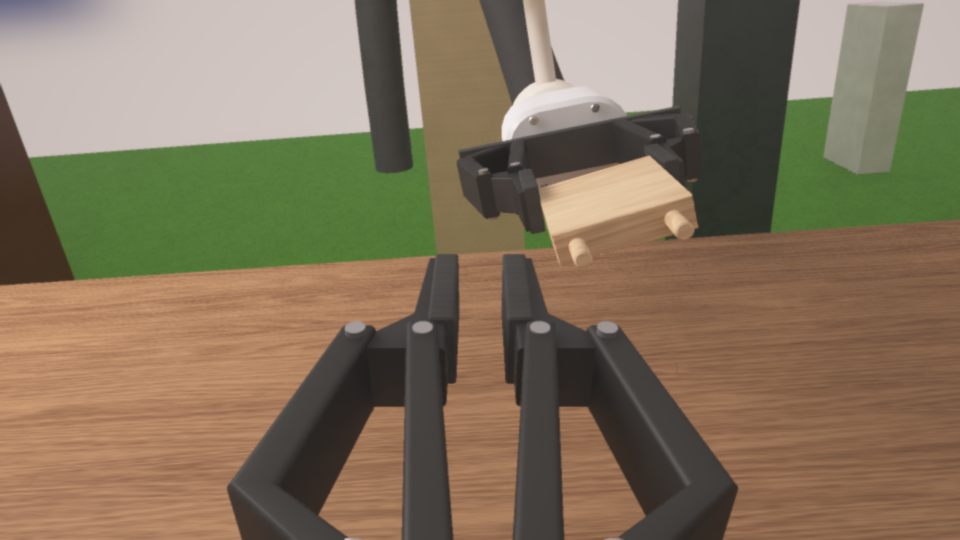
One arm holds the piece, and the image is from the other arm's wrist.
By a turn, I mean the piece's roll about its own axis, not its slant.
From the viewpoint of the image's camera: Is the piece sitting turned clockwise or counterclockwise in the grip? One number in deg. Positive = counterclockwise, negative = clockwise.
6

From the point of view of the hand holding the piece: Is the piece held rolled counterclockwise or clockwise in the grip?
clockwise

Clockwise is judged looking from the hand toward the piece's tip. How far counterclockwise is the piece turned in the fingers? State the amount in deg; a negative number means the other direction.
-6

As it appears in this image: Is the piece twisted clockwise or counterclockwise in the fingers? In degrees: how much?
6° counterclockwise

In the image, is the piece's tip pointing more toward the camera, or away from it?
toward
